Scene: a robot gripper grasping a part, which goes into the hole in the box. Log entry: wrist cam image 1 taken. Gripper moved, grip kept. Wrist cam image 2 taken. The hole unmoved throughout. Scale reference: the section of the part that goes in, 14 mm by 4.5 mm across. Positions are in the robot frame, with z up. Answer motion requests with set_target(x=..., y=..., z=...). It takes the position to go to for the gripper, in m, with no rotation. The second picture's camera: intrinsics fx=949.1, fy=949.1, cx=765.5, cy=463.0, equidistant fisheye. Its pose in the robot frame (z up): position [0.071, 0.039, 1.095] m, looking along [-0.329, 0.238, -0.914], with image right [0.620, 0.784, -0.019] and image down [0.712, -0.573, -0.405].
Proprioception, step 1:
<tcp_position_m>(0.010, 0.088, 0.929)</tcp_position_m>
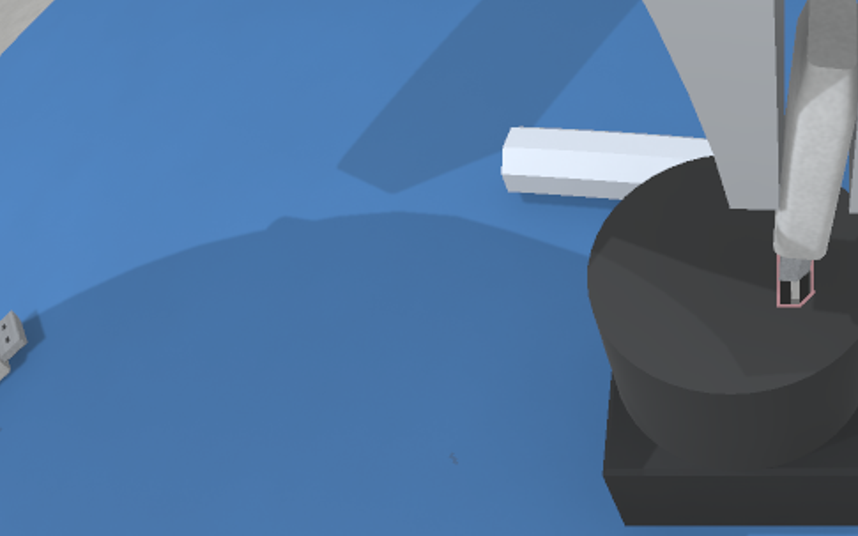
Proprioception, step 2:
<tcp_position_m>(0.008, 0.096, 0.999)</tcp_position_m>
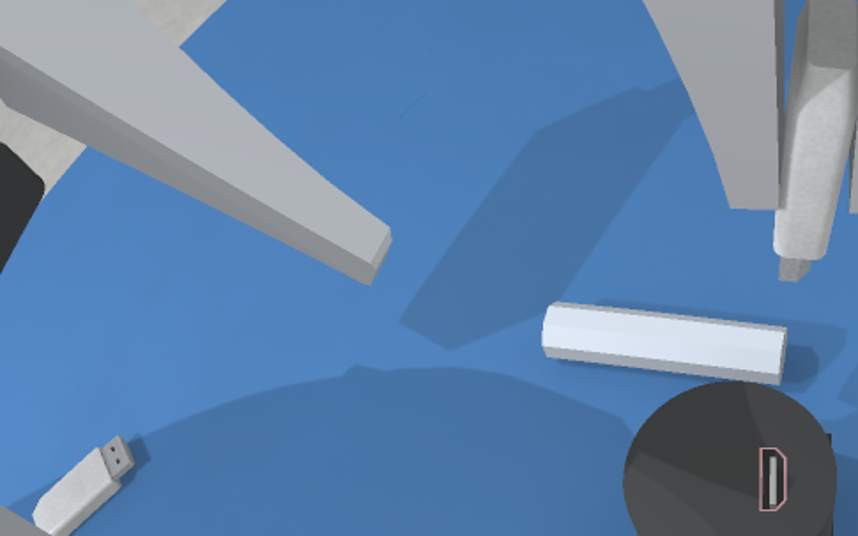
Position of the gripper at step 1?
(0.010, 0.088, 0.929)

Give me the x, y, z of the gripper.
(0.008, 0.096, 0.999)
